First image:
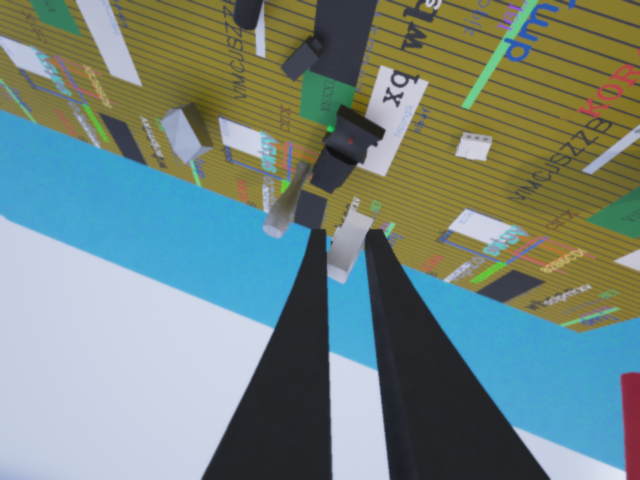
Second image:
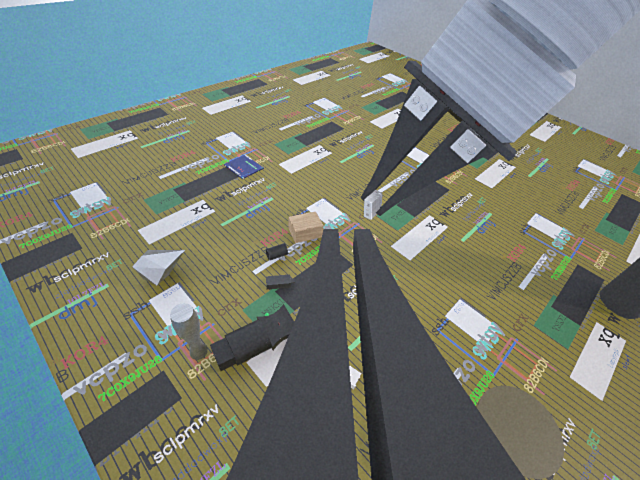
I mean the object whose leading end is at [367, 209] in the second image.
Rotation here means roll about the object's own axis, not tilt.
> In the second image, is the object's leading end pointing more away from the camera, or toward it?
toward
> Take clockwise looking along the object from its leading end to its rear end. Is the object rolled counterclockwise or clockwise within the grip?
counterclockwise
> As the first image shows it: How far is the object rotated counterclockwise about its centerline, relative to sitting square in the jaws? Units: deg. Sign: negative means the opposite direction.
-27
